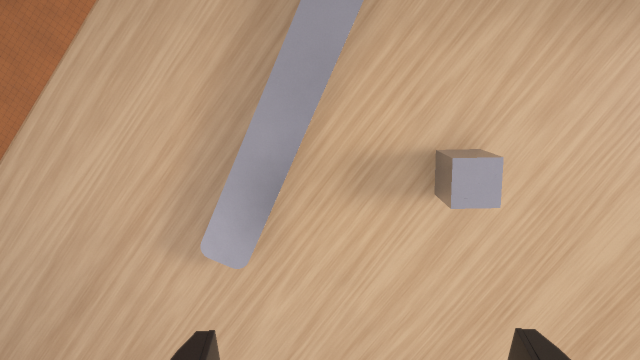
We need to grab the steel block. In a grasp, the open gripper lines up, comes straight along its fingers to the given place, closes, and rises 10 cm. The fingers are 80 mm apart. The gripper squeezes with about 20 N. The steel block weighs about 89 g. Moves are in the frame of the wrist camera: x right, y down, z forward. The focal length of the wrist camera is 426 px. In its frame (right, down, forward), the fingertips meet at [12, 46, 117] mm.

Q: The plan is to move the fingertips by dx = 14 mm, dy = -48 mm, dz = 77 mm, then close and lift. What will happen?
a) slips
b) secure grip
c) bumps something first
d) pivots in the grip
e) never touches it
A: c
